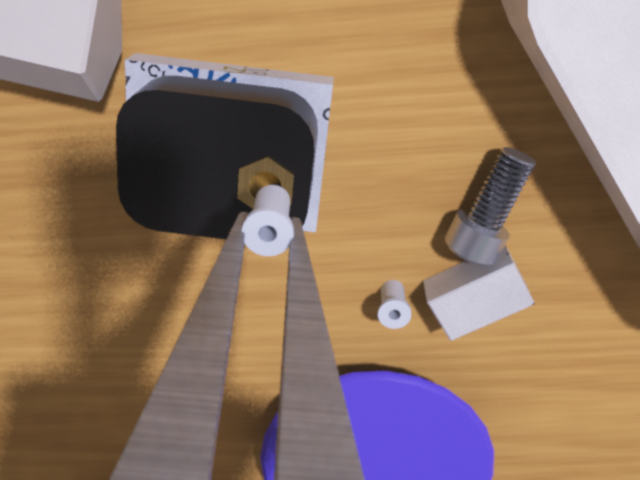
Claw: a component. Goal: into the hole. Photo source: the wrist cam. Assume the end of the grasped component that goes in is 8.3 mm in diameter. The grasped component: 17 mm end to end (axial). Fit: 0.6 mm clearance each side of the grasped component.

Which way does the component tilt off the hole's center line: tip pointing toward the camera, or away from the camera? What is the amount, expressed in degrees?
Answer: toward, 2°

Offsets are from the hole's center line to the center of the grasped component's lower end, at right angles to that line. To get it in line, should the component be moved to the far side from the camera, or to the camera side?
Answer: To the far side from the camera, 11.3 mm.

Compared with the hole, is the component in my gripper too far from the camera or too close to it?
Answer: It's too close to the camera.

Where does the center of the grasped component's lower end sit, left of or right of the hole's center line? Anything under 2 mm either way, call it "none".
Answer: right

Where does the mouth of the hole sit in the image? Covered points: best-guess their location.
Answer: (265, 187)

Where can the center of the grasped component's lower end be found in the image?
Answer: (272, 200)

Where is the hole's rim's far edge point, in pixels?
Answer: (260, 201)

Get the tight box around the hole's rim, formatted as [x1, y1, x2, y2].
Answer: [249, 171, 281, 202]

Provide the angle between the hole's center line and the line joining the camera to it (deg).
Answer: 23°

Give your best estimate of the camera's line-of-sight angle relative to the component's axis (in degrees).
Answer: 26°

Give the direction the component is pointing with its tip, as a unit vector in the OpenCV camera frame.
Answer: [0.00, -0.48, 0.88]

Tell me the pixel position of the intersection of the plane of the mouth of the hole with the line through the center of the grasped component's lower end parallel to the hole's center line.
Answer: (286, 155)
